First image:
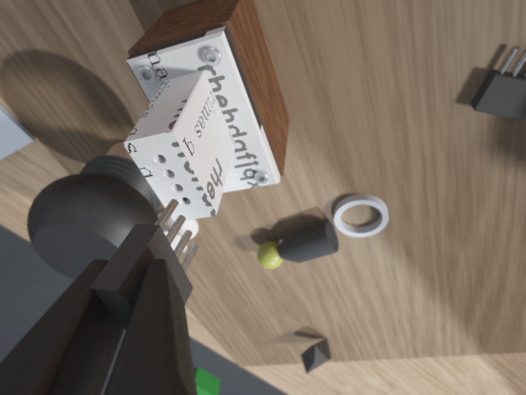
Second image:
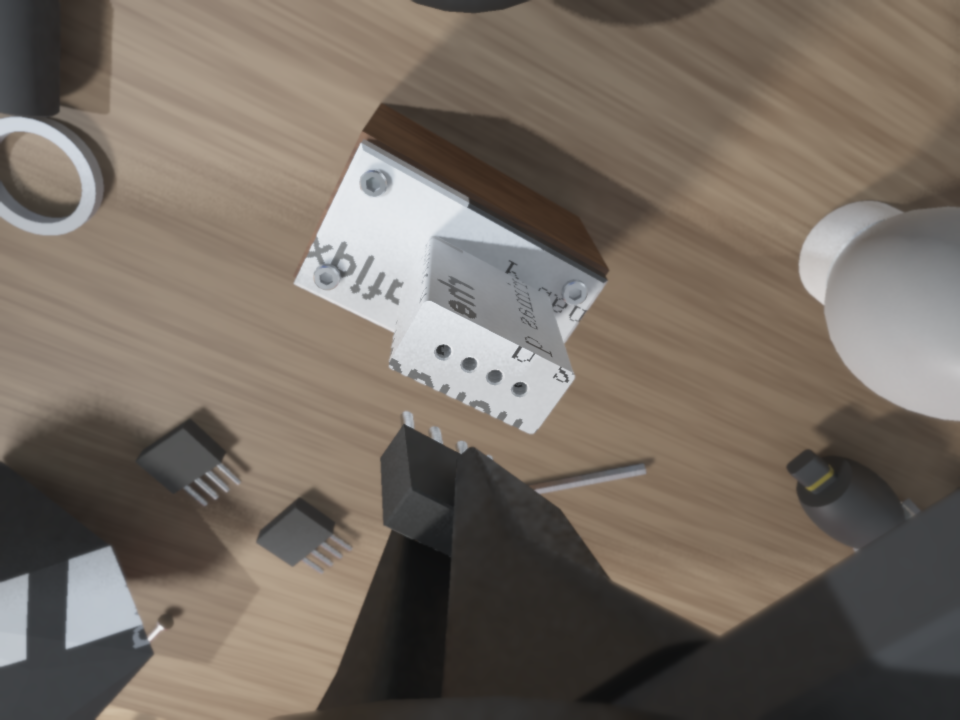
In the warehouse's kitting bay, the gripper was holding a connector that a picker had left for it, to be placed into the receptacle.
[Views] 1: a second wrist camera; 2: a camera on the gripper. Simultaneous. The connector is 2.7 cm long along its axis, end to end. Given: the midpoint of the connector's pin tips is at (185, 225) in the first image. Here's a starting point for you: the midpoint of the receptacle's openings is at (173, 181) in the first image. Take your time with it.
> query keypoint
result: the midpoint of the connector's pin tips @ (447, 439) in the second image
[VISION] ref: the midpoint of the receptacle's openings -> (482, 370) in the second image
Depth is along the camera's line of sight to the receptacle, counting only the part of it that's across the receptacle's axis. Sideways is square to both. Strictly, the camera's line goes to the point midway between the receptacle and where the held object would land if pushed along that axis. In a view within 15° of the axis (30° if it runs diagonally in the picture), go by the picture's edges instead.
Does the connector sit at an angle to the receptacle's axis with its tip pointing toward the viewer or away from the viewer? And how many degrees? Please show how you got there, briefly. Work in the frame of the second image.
Tip at (447, 439)
10 mm back along its center line: (455, 472)
If it were straight, that would be at (447, 479)
The difference has a component of 6.1 px toward the viewer
At about 5.62 px/mm, that's 6.1 / 5.62 = 1.1 mm
Its tail end leans asin(1.1 / 10) = 6° that way, so its tip points away from the viewer
So: 6 degrees away
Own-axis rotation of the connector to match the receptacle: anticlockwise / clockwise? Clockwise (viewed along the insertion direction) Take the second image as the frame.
anticlockwise
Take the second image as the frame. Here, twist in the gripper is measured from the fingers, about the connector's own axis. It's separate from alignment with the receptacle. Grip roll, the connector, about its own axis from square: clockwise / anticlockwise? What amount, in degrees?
7 degrees anticlockwise
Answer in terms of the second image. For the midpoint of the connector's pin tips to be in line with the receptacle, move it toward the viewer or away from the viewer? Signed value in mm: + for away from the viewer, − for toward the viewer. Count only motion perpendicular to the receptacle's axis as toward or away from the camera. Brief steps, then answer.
The second image: tip at (447, 439), receptacle at (482, 370)
The first image: tip at (185, 225), receptacle at (173, 181)
Let g be the gap along the axis, d the offset away from the second image's camera, and s the offset to the right in the second image
s ≈ -6.1 mm
In the second image it looks 10.2 mm out along the axis: 0.49 g + 0.87 d + 0.05 s = 10.2
In the first image it looks 8.7 mm out along the axis: 0.7 g - 0.69 d - 0.18 s = 8.7
Solving: g = 14.6 mm, d = 3.8 mm
So: -3.8
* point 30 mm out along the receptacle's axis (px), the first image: (133, 271)
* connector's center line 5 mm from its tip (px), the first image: (176, 240)
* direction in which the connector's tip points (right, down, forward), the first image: [0.27, -0.66, 0.71]
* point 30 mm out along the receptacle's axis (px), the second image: (491, 479)
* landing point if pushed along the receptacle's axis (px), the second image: (448, 391)
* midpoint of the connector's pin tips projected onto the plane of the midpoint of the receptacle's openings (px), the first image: (199, 186)
